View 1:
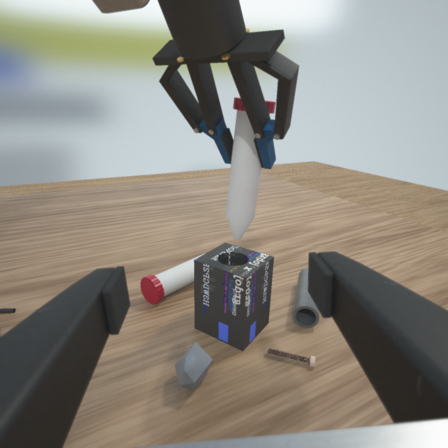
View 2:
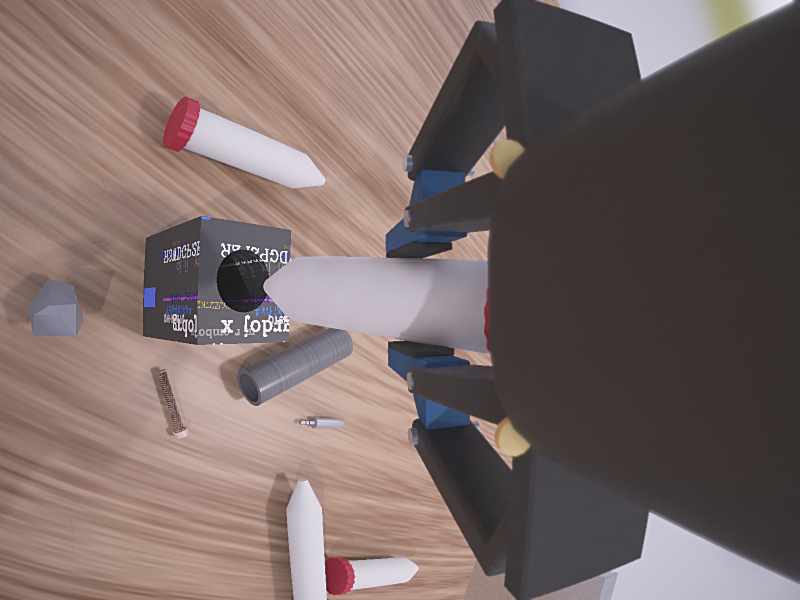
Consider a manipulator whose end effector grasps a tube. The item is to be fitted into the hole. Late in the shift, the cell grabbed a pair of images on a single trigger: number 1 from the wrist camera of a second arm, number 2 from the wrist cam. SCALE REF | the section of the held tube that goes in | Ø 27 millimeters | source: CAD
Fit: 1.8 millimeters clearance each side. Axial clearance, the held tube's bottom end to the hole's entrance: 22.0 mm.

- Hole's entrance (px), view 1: [233, 258]
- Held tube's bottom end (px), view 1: [237, 238]
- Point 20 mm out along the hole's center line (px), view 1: [233, 239]
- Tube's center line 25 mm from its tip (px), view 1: [240, 214]
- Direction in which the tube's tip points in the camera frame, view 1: [-0.10, 0.92, 0.38]
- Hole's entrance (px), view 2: [243, 280]
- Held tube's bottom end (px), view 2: [269, 286]
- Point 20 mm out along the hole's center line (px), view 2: [266, 278]
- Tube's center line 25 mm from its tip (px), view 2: [304, 289]
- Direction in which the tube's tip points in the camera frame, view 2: [-0.78, -0.08, 0.62]
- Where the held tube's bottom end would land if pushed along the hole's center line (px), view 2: [244, 287]
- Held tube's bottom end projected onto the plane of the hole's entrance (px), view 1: [236, 259]

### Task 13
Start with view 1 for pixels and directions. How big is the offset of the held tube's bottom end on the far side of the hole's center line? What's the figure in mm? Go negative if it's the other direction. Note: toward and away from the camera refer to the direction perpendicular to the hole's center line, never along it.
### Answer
-1.6

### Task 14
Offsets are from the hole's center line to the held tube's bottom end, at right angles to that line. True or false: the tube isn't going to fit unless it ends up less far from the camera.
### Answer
False

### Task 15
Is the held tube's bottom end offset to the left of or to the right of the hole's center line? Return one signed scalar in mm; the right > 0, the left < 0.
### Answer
3.1

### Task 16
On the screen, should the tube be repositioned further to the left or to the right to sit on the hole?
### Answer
It should be repositioned further to the left.

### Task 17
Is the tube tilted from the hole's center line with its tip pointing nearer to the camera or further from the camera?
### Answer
Further

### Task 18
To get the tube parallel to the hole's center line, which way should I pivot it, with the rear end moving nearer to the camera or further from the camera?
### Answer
Further

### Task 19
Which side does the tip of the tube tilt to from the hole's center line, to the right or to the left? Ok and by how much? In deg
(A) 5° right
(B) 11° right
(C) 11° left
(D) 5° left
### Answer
D

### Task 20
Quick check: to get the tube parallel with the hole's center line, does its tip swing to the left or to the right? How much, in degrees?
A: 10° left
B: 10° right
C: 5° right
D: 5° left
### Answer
C
